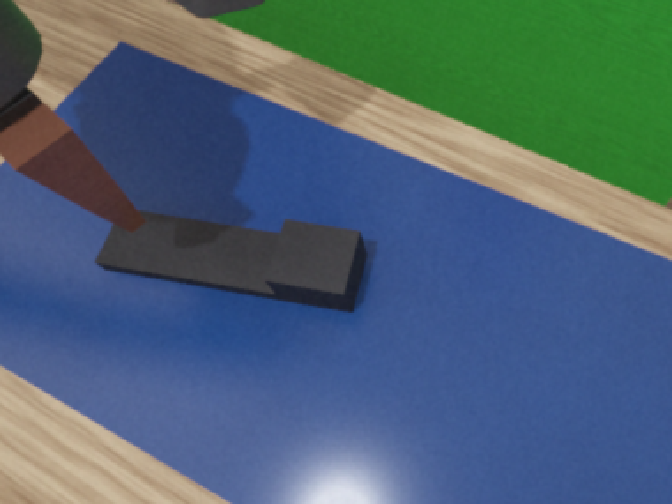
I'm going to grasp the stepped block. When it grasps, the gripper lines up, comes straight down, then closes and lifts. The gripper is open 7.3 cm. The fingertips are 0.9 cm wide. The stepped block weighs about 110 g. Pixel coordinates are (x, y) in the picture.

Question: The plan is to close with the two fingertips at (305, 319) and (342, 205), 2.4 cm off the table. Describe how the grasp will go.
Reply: It's held firmly, and lifts cleanly.
